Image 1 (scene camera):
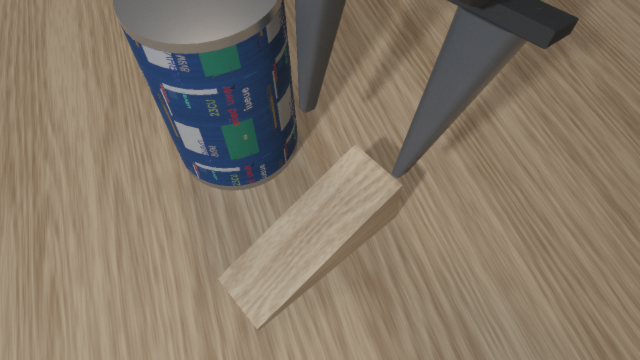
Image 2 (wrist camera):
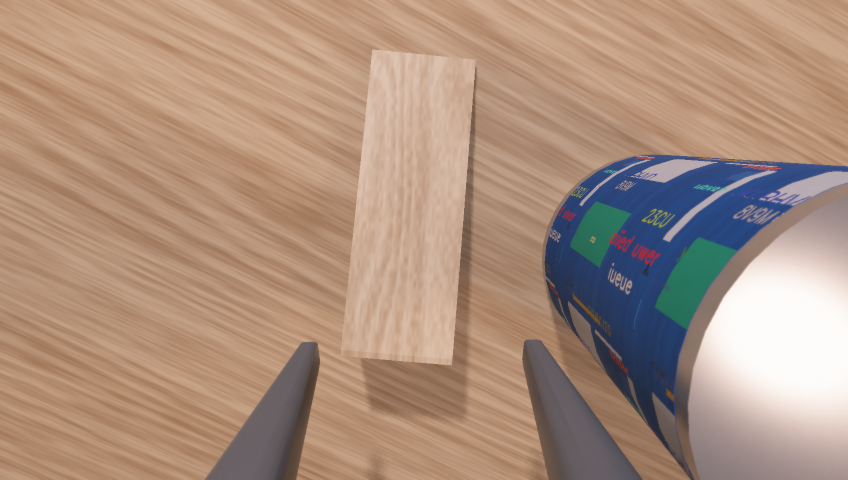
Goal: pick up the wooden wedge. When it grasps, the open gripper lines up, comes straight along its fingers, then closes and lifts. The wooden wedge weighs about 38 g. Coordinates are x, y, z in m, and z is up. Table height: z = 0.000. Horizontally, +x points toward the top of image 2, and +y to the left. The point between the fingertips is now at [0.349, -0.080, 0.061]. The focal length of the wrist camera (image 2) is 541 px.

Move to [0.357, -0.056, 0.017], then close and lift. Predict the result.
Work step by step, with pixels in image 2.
Open fingertips: [269, 280] and [427, 279]
Their height above the table: 0.017 m
Way in: a finger hits the wooden wedge at [431, 312].
Answer: A finger hits the wooden wedge on the way in.
